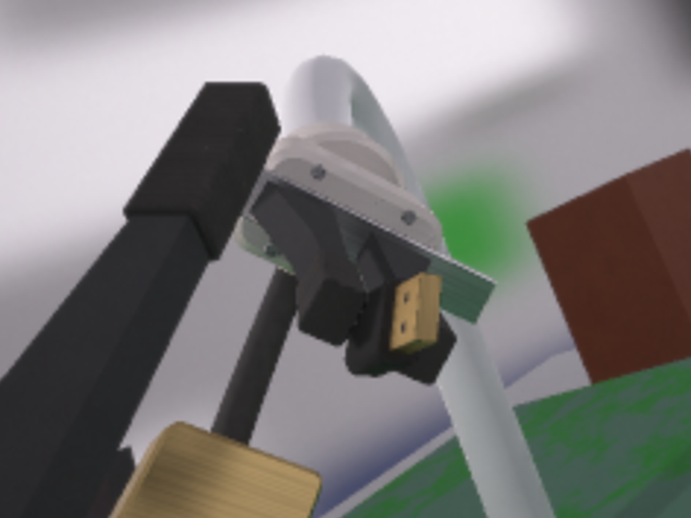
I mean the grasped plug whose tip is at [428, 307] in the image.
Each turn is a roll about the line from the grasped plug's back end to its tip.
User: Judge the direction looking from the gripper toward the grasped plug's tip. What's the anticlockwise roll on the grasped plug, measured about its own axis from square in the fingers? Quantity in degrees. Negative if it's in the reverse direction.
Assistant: -16

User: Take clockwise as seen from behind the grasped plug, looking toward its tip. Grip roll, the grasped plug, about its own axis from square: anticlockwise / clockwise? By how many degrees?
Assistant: Clockwise, 16°
